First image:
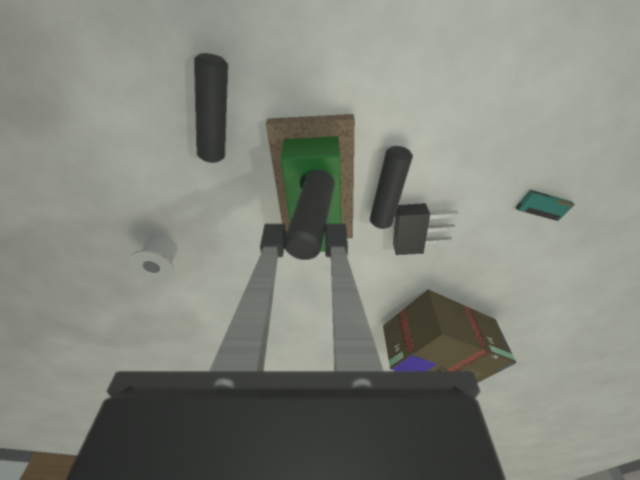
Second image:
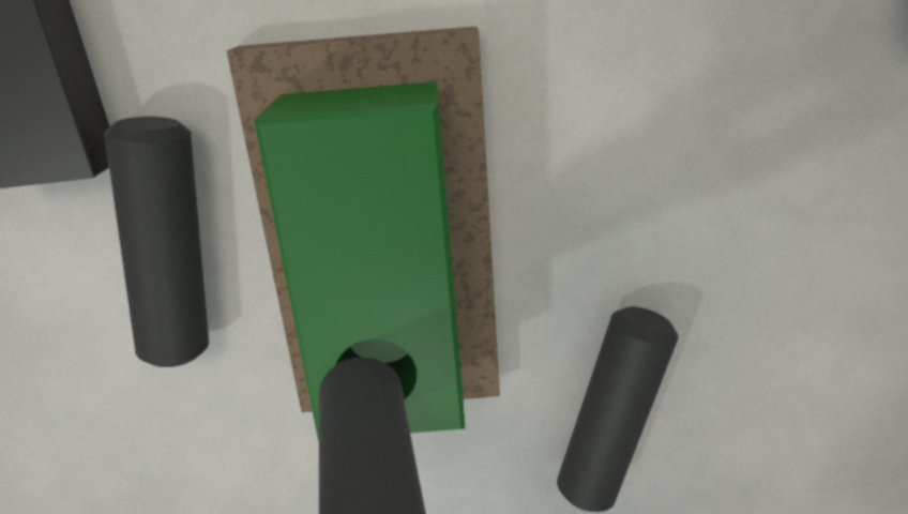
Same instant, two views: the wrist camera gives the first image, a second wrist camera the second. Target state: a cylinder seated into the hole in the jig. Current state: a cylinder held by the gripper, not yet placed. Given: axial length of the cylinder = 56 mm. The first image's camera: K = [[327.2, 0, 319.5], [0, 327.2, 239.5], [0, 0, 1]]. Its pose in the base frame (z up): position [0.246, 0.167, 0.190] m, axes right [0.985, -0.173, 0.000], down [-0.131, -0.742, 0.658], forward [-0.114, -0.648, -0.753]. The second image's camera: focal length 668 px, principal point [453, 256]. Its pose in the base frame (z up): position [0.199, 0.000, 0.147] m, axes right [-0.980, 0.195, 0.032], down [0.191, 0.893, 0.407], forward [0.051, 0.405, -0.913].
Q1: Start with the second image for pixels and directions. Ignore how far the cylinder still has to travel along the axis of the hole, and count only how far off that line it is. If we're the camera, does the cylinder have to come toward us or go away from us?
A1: toward us

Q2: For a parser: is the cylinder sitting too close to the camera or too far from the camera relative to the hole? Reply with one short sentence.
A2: It is too far from the camera.

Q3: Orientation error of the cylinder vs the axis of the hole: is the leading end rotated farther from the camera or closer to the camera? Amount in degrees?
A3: 2° farther

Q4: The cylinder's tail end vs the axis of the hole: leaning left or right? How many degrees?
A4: 9° right
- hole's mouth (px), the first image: [314, 183]
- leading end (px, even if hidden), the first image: [320, 181]
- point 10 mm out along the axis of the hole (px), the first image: [314, 193]
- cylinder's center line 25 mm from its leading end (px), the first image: [313, 207]
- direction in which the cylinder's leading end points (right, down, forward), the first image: [0.15, -0.65, 0.74]
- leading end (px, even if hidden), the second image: [359, 386]
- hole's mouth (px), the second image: [375, 375]
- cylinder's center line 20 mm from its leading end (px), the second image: [366, 451]
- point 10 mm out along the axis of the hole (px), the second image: [371, 405]
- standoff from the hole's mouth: 1.1 mm
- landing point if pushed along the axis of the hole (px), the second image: [360, 383]
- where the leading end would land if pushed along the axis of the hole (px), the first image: [320, 180]
